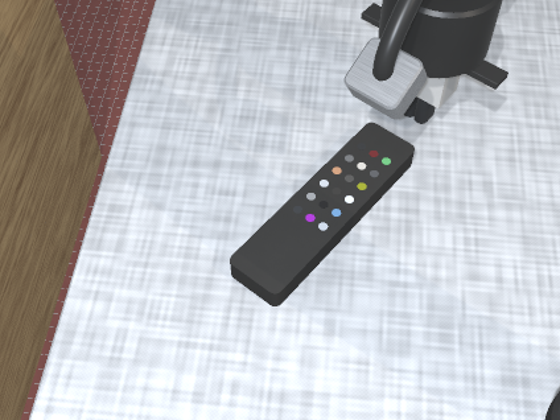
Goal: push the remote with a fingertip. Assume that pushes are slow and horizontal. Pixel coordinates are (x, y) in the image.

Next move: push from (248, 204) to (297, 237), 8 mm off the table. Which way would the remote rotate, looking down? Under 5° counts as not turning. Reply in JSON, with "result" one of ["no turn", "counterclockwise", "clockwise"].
{"result": "counterclockwise"}
